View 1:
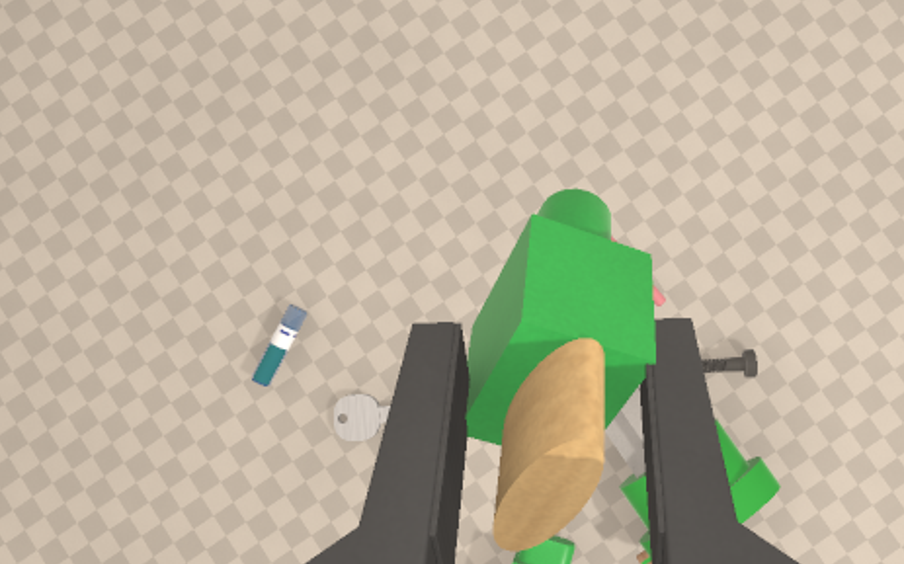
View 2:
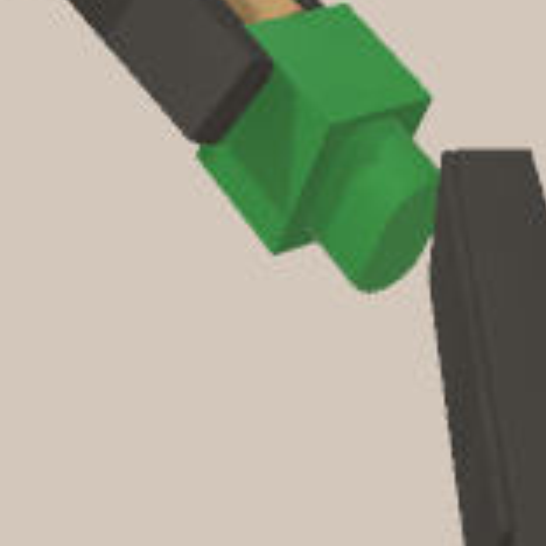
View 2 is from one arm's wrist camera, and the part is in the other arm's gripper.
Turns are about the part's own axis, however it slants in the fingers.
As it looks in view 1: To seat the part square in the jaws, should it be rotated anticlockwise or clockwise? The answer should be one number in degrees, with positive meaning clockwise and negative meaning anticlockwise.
-25
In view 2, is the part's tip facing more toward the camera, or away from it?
toward
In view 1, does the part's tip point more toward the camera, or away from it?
away
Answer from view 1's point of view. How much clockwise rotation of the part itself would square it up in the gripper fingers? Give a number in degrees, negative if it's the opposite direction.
-25
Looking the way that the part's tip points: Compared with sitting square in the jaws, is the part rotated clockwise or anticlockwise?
clockwise
